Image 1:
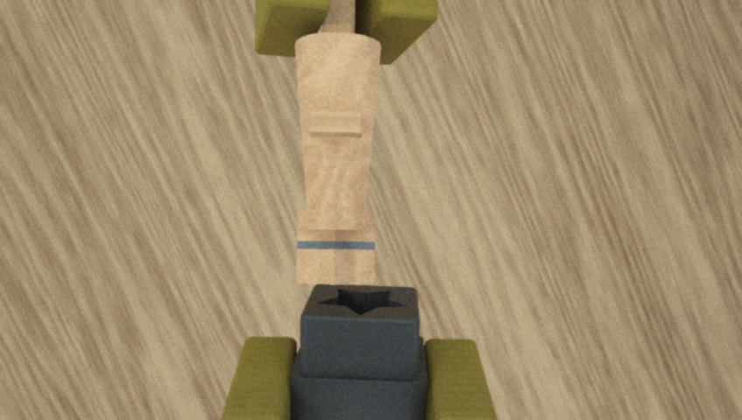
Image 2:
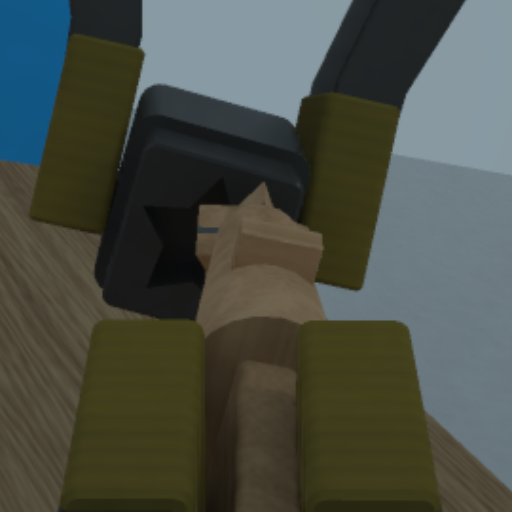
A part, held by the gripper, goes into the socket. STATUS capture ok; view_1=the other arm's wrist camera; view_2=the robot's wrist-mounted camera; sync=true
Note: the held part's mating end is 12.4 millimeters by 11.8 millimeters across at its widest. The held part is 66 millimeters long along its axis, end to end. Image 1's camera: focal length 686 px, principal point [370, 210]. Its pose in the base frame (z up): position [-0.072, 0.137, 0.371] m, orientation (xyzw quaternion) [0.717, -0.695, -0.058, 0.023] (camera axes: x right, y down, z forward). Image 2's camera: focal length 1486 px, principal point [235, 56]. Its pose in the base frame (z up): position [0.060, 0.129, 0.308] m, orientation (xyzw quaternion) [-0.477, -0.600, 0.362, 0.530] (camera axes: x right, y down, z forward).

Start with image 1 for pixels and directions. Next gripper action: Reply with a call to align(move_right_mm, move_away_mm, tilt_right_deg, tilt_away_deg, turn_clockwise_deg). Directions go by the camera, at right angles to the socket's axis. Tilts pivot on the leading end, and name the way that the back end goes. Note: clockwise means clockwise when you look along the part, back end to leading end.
align(4.6, 3.6, 1, -13, 3)
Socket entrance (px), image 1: [362, 300]
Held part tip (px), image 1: [335, 283]
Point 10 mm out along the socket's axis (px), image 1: [364, 242]
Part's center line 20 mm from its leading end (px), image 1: [337, 161]
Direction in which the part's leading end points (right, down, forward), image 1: [-0.01, 1.00, -0.07]
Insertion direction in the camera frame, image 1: [-0.03, 0.99, 0.16]
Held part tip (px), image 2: [250, 231]
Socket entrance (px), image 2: [202, 244]
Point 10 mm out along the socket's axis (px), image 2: [203, 270]
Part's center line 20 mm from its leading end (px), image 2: [250, 327]
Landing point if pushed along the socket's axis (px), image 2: [249, 222]
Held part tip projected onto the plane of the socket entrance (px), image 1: [335, 306]
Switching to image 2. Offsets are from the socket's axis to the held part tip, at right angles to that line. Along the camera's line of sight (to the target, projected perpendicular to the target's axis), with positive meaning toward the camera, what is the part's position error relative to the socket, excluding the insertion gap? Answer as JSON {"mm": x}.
{"mm": 2}
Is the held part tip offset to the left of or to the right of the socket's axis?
Right
